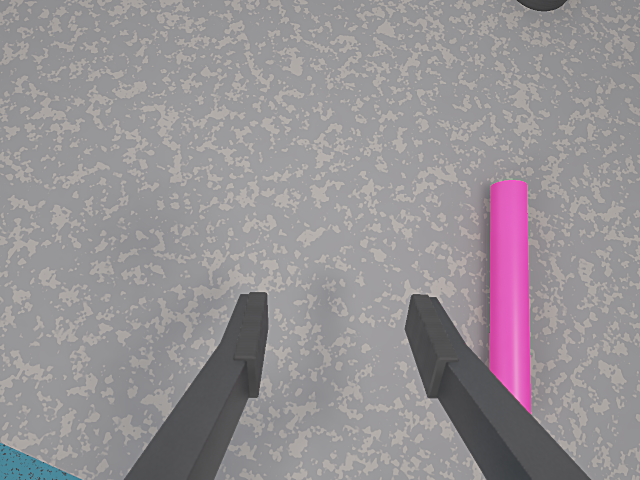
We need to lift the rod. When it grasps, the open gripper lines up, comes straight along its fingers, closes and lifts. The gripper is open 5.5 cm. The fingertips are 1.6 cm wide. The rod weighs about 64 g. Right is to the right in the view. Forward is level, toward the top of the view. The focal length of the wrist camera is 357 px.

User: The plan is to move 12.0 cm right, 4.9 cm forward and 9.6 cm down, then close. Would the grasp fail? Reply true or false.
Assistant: false
